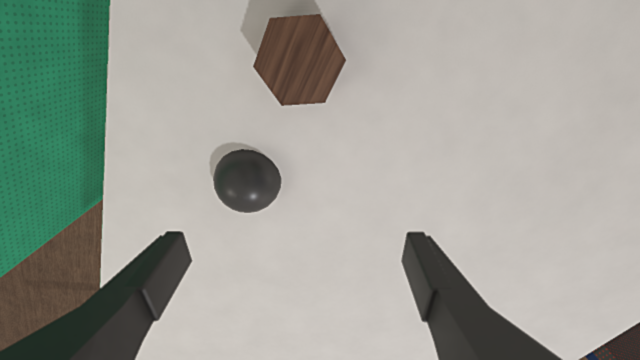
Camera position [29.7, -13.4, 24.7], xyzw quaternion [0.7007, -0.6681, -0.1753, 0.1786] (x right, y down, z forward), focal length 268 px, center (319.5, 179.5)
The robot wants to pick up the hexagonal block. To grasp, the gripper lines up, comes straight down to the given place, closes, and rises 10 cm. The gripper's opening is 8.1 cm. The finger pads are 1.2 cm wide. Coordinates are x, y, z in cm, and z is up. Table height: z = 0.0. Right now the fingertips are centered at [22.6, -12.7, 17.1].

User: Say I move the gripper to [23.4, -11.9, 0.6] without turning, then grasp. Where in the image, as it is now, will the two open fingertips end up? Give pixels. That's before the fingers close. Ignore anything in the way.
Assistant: [257, 111] and [347, 110]

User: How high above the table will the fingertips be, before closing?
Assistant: 0.6 cm

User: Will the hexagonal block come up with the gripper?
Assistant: No

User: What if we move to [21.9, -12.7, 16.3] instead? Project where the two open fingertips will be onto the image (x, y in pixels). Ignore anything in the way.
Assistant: [199, 246] and [395, 246]

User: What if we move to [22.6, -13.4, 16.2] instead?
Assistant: [213, 233] and [414, 233]
